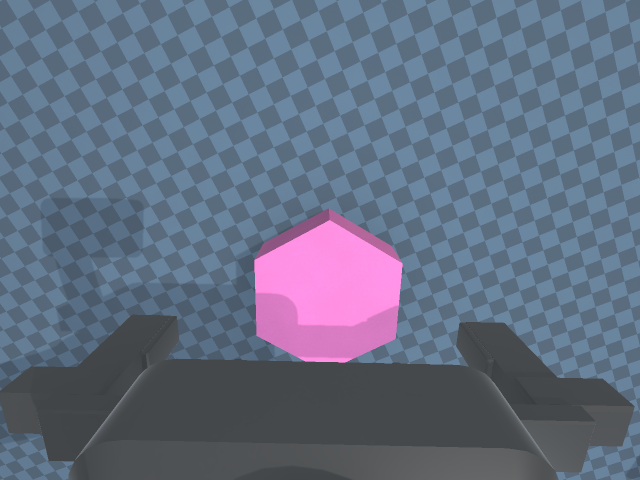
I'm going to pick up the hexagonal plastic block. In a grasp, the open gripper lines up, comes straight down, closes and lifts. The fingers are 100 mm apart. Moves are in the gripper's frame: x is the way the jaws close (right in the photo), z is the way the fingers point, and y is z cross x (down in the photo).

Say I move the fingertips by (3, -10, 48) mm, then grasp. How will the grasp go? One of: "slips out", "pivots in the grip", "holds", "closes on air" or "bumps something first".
holds

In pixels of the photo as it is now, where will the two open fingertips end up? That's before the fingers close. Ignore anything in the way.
(221, 258) and (430, 263)

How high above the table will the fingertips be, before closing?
7 mm

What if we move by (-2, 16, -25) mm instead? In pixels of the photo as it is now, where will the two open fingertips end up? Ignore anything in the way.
(145, 416) and (474, 423)

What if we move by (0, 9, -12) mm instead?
(167, 369) and (466, 376)

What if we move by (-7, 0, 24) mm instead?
(184, 298) and (420, 303)

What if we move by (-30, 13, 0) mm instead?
(100, 358) and (371, 364)
